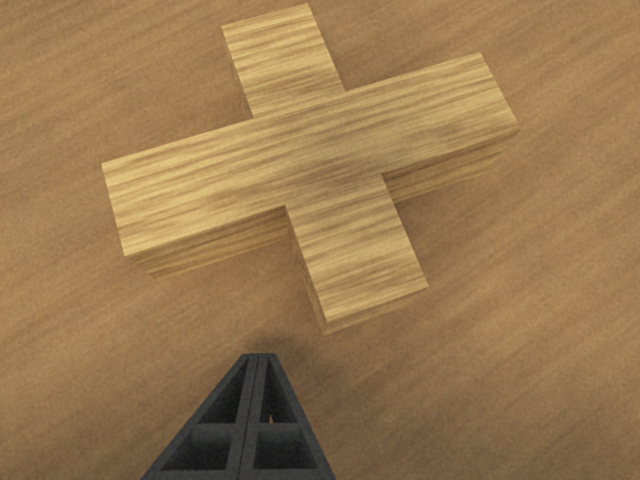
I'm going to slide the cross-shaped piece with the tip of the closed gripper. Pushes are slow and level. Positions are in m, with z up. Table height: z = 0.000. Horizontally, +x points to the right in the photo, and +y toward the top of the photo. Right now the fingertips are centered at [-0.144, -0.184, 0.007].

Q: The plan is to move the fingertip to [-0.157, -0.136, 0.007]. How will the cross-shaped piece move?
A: It slides, and turns clockwise by about 25° (seen from above).
